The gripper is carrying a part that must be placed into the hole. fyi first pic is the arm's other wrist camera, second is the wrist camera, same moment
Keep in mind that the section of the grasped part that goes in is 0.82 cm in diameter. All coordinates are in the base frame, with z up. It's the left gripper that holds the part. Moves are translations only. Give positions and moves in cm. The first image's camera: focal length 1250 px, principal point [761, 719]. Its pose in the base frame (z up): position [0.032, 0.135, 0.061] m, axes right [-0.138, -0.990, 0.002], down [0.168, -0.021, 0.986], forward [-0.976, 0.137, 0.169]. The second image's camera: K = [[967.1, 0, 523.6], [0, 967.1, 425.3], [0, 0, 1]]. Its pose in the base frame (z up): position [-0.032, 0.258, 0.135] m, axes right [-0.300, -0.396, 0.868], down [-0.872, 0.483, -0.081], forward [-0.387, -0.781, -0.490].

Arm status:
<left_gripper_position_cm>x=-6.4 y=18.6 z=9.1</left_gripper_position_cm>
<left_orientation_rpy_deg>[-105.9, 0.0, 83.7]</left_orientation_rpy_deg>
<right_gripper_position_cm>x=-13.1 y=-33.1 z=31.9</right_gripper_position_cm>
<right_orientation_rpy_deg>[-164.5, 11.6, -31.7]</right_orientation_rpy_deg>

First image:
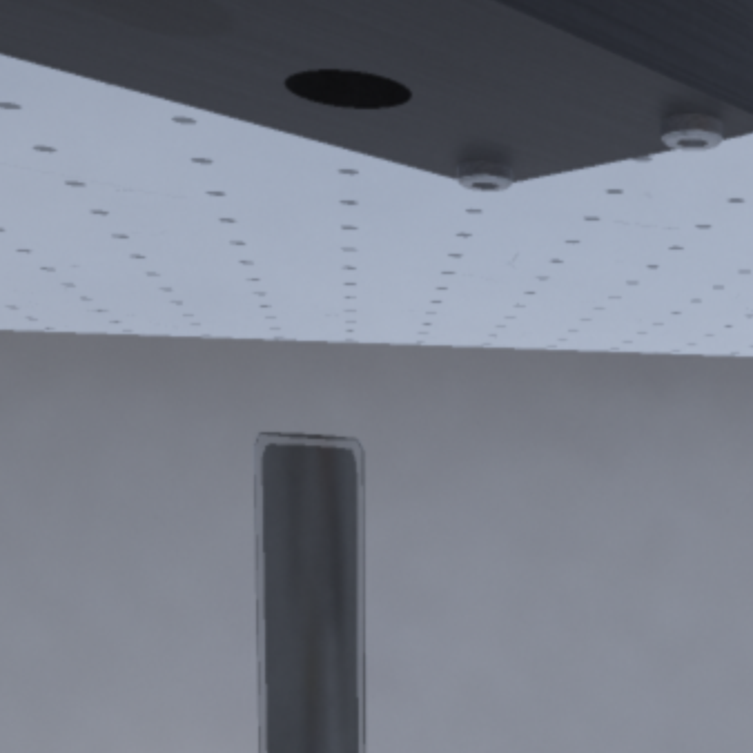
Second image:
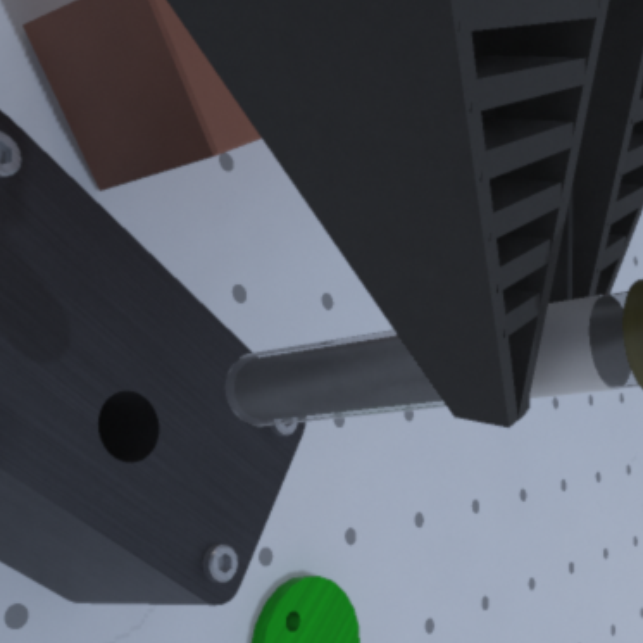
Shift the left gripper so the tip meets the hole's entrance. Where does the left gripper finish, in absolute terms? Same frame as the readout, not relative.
x=-6.8 y=18.3 z=6.5

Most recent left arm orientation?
[-105.9, 0.0, 83.7]

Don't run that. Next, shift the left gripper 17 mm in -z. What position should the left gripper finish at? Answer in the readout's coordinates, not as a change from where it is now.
x=-6.4 y=18.6 z=7.4
